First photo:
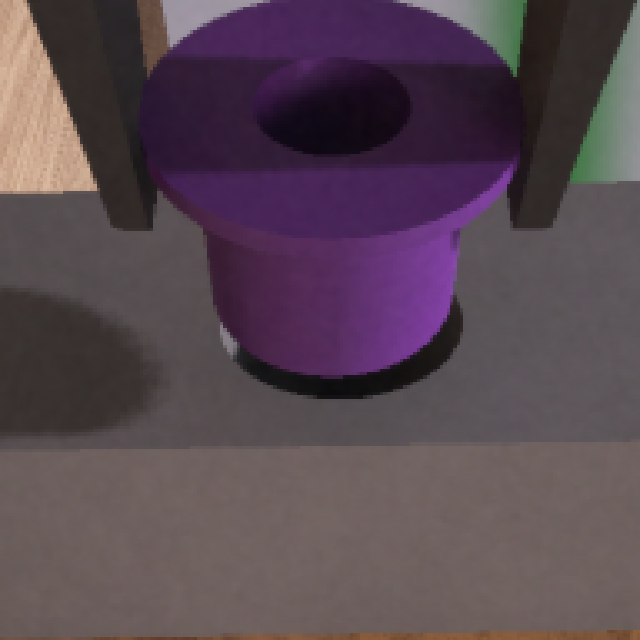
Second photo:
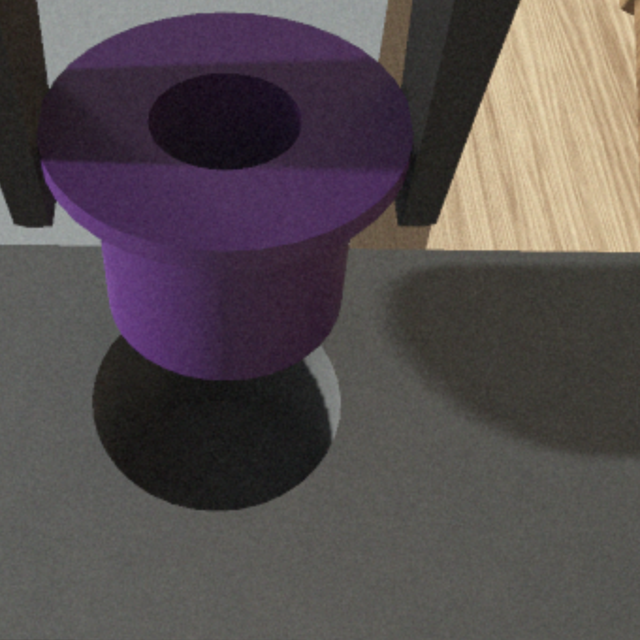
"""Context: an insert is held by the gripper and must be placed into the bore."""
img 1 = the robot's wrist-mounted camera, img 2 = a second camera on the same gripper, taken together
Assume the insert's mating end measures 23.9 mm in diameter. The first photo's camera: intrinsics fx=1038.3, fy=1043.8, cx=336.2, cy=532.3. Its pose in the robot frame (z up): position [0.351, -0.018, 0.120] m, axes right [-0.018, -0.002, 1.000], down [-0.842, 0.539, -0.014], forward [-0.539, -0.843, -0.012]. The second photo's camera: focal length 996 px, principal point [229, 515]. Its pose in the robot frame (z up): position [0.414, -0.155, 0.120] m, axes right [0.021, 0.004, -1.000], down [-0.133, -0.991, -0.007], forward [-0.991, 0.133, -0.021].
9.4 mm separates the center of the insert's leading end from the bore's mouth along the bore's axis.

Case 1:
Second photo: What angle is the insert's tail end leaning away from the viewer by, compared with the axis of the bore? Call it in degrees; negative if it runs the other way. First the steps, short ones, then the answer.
Leading end at [225, 291]
20 mm back along its center line: [225, 122]
If it were straight, that would be at [229, 147]
The difference has a component of 27.6 px away from the viewer
At about 8.94 px/mm, that's 27.6 / 8.94 = 3.1 mm
Its tail end leans asin(3.1 / 20) = 9° that way, so its leading end points toward the viewer
Final answer: 9

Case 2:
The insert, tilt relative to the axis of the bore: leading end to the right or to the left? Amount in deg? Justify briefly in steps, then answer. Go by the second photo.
Leading end at [225, 291]
20 mm back along its center line: [225, 122]
If it were straight, that would be at [229, 147]
The difference has a component of 5.2 px to the left
At about 11.72 px/mm, that's 5.2 / 11.72 = 0.4 mm
Its tail end leans asin(0.4 / 20) = 1° that way, so its leading end points to the right
Final answer: right, 1°

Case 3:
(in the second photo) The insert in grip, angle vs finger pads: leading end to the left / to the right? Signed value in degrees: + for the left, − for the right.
0

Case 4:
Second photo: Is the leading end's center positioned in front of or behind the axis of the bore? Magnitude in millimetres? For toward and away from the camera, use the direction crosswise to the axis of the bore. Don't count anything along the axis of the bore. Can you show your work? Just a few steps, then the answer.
The second photo: leading end at [225, 291], bore at [216, 397]
The first photo: leading end at [332, 284], bore at [341, 318]
Let g be the gap along the axis, d the offset away from the second photo's camera, and s the offset to the right in the second photo
s ≈ 0.7 mm
In the second photo it looks 10.9 mm out along the axis: 0.51 g + 0.86 d - 0.01 s = 10.9
In the first photo it looks 3.3 mm out along the axis: 0.8 g - 0.6 d + 0.02 s = 3.3
Solving: g = 9.4 mm, d = 7.1 mm
Final answer: behind, 7.1 mm
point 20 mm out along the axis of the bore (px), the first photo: [338, 148]
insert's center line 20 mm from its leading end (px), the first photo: [331, 107]
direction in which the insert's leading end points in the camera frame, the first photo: [0.00, 0.54, 0.84]
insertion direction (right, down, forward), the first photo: [0.02, 0.66, 0.75]
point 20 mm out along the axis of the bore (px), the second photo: [218, 285]
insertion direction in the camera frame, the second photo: [-0.02, 0.40, 0.92]
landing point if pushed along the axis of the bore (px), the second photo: [224, 342]
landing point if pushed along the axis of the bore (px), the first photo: [334, 359]
